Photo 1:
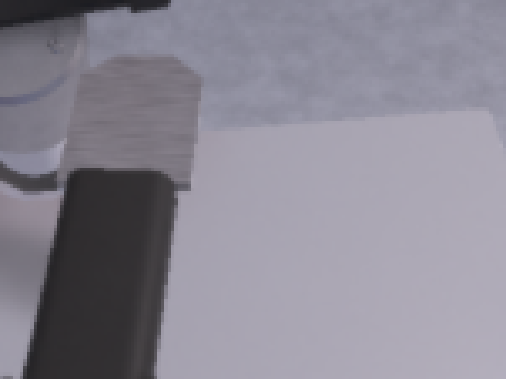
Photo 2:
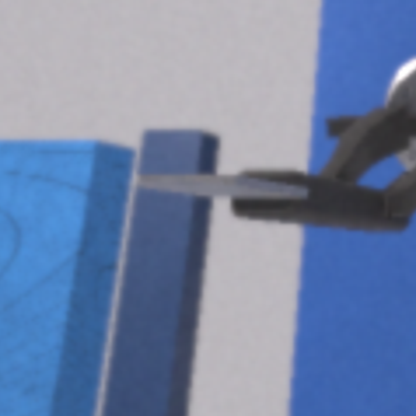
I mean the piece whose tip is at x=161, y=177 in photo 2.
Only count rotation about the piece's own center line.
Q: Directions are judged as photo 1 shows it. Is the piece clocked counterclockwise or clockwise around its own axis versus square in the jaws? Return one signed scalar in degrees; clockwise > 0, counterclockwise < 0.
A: 0
